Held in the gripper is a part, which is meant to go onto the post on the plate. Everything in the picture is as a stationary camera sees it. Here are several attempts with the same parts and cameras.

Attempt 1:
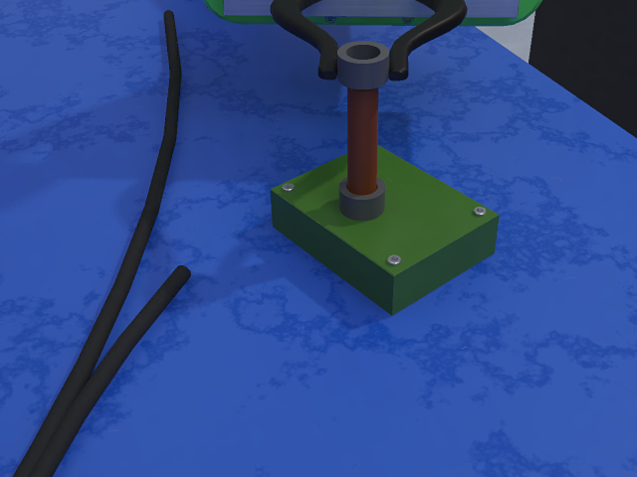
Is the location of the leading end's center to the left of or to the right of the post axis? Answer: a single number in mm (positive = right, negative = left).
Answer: 0
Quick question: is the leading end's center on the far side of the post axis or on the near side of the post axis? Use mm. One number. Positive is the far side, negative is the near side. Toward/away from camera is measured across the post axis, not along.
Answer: 0
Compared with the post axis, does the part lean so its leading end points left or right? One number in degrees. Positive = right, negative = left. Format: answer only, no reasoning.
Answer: 0

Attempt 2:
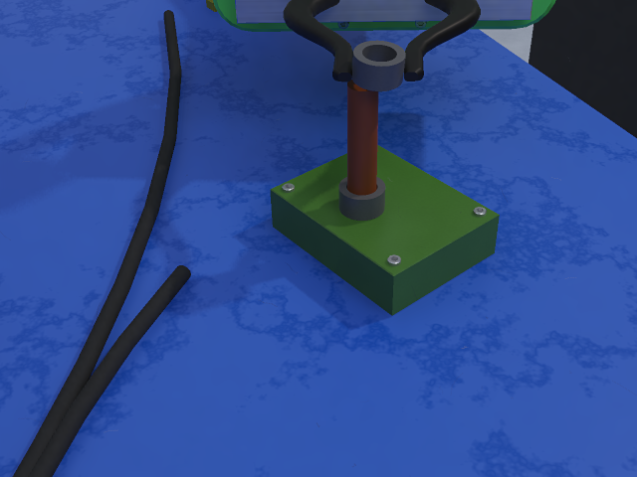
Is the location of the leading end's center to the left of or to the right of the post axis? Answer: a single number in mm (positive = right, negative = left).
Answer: 5
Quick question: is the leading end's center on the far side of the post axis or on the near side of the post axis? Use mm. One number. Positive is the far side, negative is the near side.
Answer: -1
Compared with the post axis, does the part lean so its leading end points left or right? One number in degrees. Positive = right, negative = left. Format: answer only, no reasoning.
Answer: -3

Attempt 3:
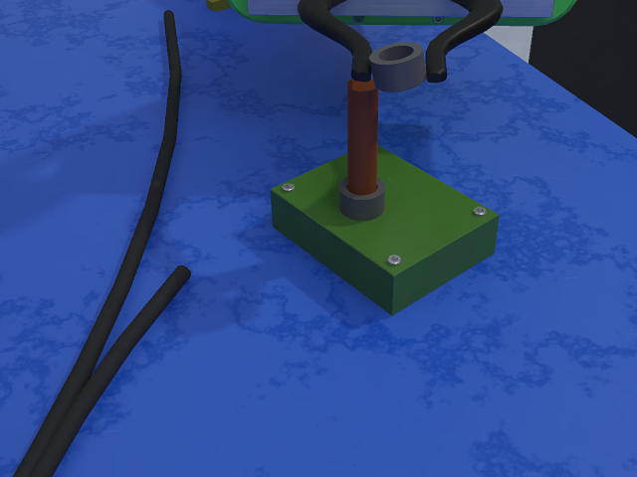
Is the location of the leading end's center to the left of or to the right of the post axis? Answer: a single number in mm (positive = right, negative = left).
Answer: 13
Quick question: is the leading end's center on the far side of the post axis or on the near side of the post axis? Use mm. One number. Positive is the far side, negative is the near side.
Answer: -10
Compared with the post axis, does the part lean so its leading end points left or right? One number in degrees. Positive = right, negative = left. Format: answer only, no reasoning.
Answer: 11

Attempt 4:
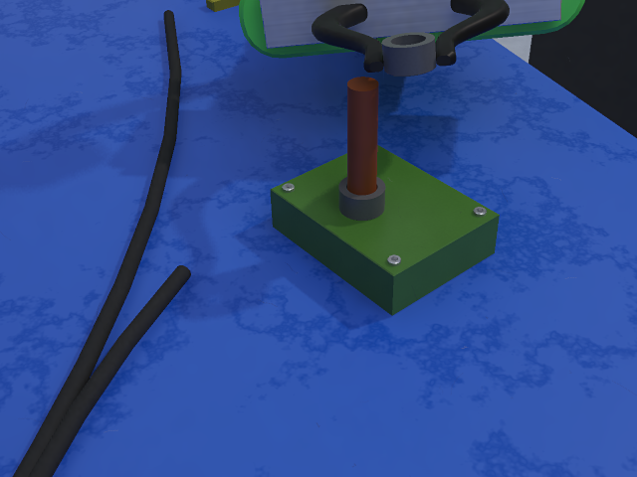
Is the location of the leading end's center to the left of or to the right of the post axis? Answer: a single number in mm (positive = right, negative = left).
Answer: 17
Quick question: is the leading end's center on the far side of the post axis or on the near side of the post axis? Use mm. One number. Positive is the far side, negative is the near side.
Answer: -2
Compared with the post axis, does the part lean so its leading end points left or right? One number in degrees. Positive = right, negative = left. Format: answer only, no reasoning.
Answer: 6

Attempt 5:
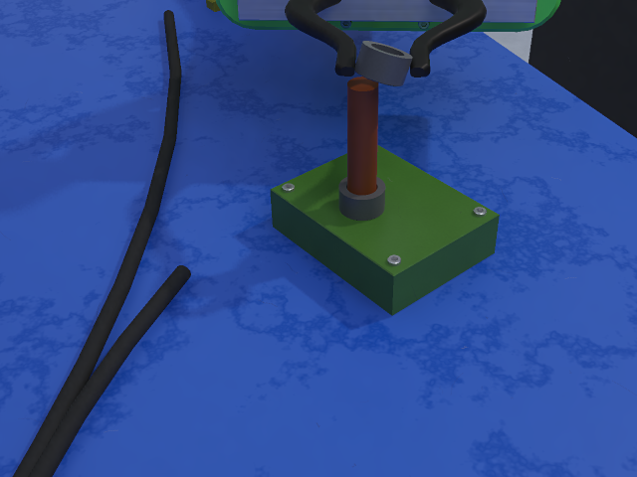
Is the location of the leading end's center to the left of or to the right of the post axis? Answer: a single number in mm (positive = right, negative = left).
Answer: 6
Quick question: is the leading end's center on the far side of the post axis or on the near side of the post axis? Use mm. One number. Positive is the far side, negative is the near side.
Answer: -4
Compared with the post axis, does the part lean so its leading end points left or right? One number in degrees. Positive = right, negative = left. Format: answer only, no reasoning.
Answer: -17

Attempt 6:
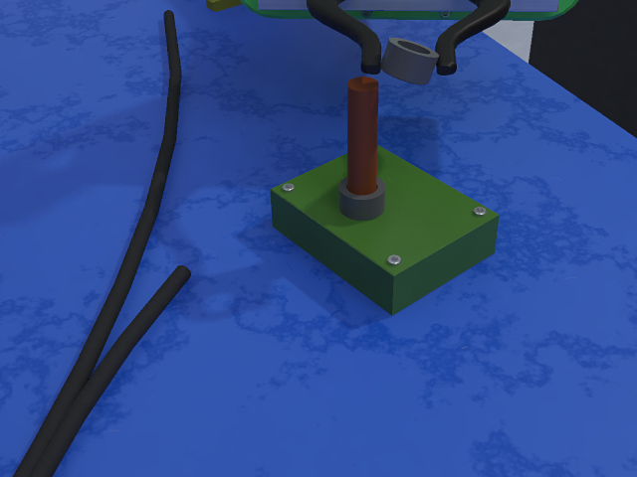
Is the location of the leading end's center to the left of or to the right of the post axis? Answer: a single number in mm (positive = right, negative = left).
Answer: 15
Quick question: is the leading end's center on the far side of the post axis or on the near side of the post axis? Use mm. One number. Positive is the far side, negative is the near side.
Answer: -4
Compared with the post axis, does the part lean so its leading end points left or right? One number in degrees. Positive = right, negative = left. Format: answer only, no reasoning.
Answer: -17

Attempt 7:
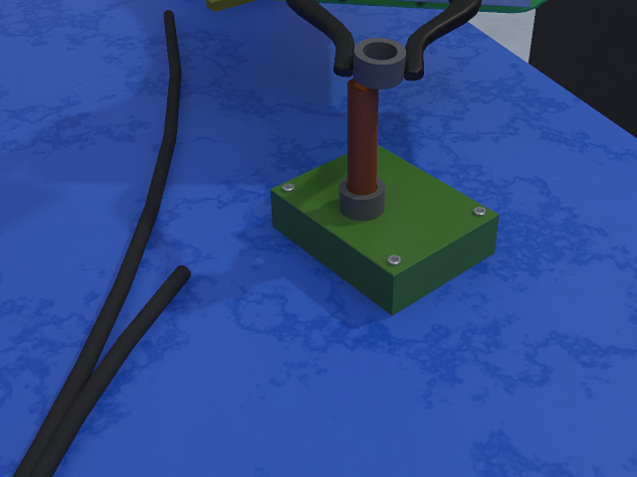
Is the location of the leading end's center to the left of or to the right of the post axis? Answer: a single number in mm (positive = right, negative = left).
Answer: 5
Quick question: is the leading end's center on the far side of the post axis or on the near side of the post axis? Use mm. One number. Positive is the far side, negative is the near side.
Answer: 1
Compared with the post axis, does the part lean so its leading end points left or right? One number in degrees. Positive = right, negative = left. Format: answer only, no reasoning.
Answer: -3
